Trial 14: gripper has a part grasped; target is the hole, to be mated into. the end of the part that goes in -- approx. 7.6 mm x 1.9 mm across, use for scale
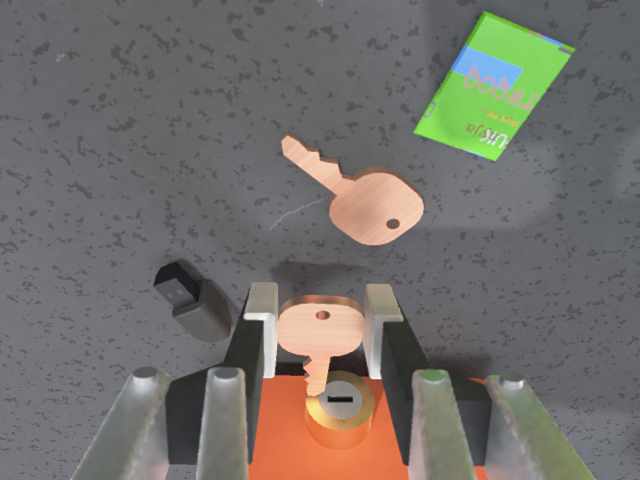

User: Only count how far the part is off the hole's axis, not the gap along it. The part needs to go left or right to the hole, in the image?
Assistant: Right
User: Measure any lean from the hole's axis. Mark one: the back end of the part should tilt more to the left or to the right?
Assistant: left
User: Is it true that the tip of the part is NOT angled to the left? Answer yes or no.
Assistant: no
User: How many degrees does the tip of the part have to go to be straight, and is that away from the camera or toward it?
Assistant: 2°, toward the camera
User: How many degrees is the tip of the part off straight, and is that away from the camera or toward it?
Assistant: 2°, away from the camera
